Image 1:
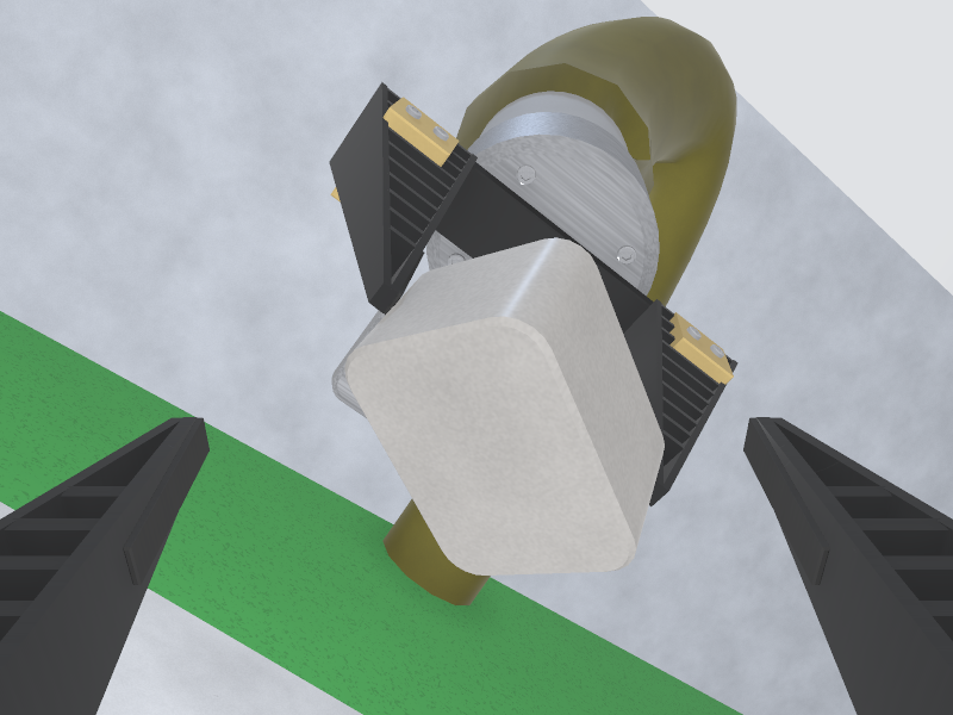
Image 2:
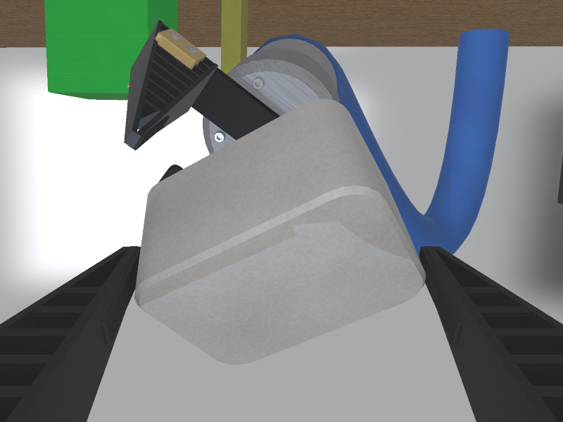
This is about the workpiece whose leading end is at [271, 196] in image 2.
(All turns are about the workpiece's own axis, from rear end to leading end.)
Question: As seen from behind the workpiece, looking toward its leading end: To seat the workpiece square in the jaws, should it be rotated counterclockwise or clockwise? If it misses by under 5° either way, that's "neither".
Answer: clockwise
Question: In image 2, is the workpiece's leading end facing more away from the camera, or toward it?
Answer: away
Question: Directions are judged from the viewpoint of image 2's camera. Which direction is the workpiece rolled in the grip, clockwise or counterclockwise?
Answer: counterclockwise
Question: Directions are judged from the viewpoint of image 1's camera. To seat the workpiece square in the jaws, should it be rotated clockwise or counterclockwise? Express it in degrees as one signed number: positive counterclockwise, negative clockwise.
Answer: 29
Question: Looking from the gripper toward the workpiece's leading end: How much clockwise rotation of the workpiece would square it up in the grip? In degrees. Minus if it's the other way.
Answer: 29
